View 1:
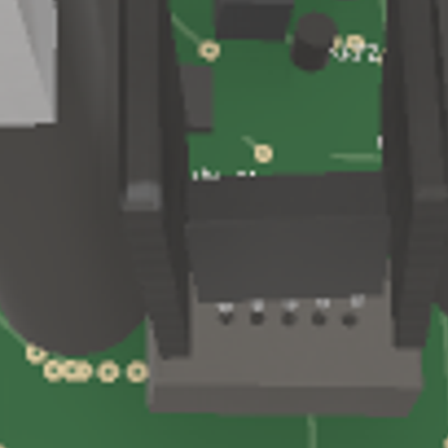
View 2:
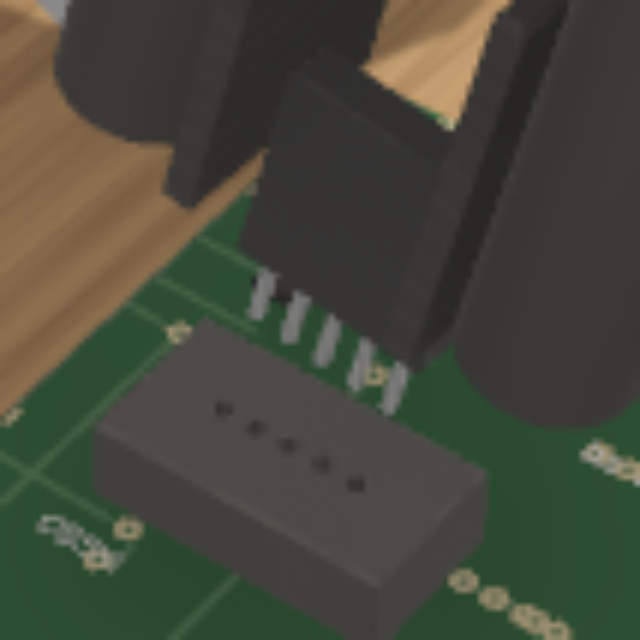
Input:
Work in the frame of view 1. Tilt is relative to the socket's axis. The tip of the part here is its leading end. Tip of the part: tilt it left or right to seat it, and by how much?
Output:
Left by 7°
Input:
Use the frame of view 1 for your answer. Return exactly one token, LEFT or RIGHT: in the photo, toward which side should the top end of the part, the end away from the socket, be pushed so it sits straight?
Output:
RIGHT
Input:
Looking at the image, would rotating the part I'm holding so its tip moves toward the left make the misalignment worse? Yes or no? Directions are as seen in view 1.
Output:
No
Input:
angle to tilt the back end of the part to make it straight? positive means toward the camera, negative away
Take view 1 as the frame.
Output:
-9°
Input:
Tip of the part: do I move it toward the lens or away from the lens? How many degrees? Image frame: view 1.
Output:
Toward the lens, 9°
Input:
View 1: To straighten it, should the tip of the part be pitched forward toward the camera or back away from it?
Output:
The tip should be pitched forward toward the camera.
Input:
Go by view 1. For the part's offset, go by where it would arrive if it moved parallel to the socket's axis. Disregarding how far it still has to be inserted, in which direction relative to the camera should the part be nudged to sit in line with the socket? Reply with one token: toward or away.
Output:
away
